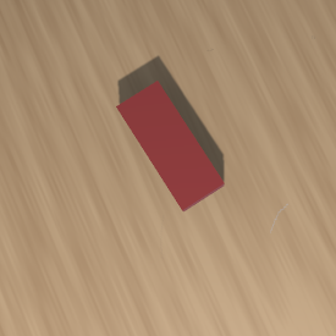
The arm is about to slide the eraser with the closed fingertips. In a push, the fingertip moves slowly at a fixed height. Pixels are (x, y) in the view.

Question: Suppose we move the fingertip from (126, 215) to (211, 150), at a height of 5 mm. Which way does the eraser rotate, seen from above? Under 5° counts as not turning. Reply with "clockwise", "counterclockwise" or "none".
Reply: counterclockwise
